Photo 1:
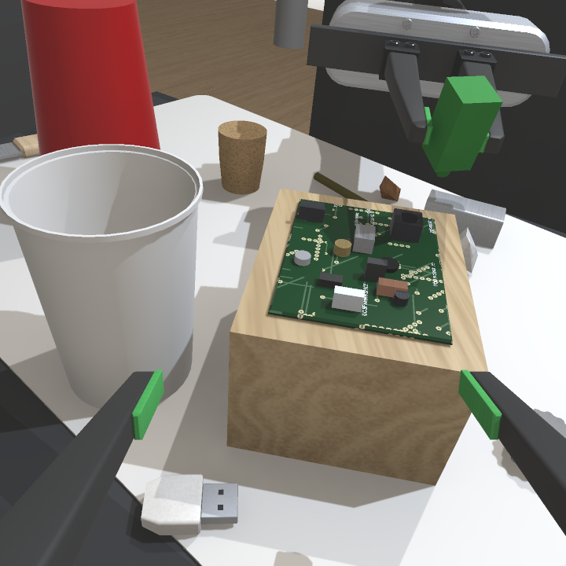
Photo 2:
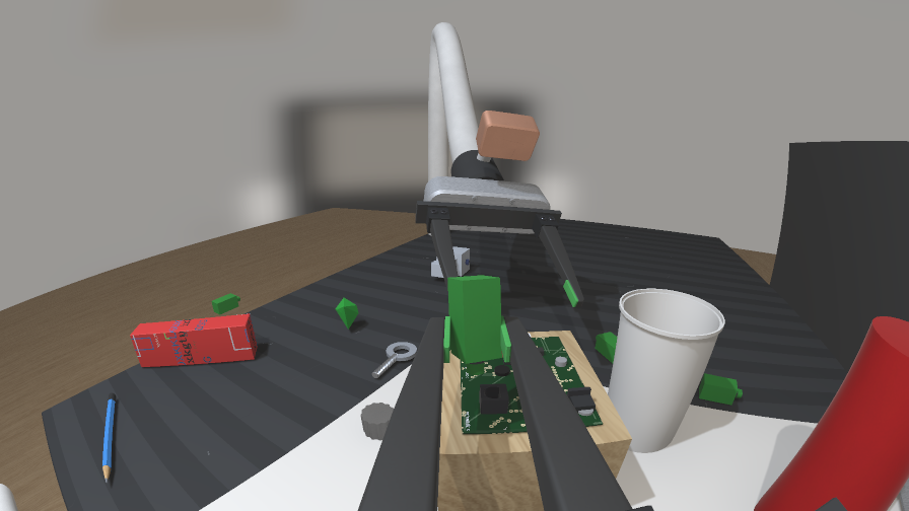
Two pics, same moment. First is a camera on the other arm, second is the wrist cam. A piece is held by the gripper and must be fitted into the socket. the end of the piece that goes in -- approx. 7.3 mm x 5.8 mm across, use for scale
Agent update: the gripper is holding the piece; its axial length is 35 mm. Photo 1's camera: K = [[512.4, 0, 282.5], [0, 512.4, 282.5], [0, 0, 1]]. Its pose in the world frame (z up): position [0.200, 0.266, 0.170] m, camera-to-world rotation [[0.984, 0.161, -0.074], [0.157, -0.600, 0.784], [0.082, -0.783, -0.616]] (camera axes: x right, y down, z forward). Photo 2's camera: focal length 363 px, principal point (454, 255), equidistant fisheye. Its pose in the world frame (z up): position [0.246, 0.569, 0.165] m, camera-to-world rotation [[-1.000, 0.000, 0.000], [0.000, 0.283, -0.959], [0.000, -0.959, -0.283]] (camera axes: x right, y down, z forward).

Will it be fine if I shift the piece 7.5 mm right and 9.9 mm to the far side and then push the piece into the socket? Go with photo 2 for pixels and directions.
Not yet. Swing the piece's rear end 4° right and 15° to the near side, pivoting on its lower end. Twist it 20° clockwise, as seen from its rear end. Then make that move, and push it straight in.
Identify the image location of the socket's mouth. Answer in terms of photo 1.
(408, 217)
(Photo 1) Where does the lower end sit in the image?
(439, 171)
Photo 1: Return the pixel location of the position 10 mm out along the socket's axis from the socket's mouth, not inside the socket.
(414, 194)
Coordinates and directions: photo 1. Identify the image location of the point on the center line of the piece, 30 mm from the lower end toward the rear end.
(468, 103)
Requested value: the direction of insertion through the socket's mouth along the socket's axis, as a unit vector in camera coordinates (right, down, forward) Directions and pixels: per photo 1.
[-0.08, 0.78, 0.62]
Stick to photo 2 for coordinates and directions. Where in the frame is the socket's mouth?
(494, 391)
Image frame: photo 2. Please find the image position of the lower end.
(476, 371)
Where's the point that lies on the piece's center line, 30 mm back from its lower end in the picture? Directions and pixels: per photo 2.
(473, 292)
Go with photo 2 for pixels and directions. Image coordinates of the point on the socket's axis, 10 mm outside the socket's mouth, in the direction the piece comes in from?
(495, 372)
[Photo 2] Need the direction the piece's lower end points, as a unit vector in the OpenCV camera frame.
[0.04, 1.00, 0.02]
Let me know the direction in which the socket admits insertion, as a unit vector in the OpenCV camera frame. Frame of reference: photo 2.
[0.00, 0.96, 0.28]
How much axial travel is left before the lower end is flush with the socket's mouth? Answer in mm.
16.9 mm
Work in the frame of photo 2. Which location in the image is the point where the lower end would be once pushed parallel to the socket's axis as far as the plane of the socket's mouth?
(474, 406)
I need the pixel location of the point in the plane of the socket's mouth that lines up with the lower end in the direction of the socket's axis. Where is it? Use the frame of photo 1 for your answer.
(428, 209)
